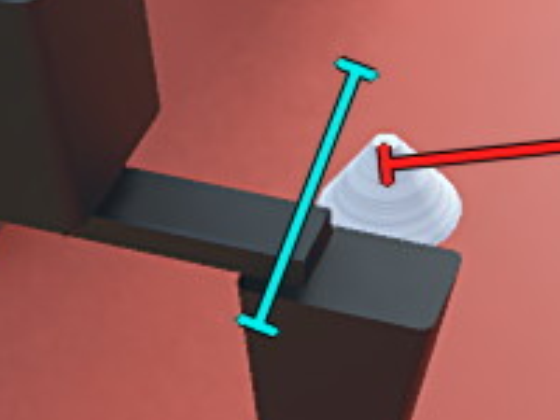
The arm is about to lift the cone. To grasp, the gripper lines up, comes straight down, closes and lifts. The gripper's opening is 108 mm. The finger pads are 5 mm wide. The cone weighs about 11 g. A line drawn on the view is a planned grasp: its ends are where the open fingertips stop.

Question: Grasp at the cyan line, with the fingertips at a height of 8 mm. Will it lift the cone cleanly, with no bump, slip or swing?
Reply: No
